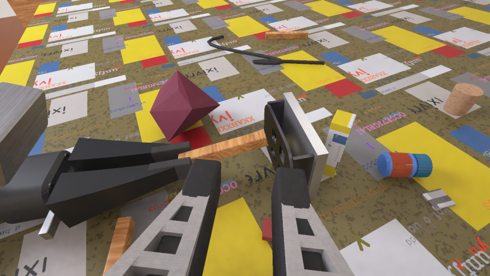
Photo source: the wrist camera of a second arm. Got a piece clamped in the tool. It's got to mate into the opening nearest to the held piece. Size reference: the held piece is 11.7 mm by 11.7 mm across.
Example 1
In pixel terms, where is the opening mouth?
(274, 136)
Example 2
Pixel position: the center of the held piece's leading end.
(266, 137)
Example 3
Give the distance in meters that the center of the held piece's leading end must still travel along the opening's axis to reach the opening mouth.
0.007 m
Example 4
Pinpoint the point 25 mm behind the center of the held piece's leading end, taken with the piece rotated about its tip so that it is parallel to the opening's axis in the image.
(239, 142)
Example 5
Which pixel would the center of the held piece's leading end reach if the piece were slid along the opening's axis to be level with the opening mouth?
(273, 136)
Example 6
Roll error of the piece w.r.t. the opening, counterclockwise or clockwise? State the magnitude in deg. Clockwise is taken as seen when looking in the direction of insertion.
Hard to tell from this view: probably between 19.0 deg clockwise and 18.0 deg counterclockwise. I'd look again from closer, or from another side.
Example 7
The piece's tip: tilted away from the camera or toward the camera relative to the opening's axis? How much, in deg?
toward, 9.8 deg
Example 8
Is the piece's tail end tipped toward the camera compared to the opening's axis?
no
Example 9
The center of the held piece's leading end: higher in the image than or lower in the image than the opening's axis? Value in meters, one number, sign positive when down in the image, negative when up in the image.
0.000
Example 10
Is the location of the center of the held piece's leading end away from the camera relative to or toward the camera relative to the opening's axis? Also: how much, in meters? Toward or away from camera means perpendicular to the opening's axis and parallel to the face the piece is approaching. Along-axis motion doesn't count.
Can't tell exactly from this view: somewhere between 0.007 m toward and 0.010 m away. I'd look again from closer, or from another side.
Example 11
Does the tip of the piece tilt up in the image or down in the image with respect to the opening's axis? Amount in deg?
up, 6.5 deg
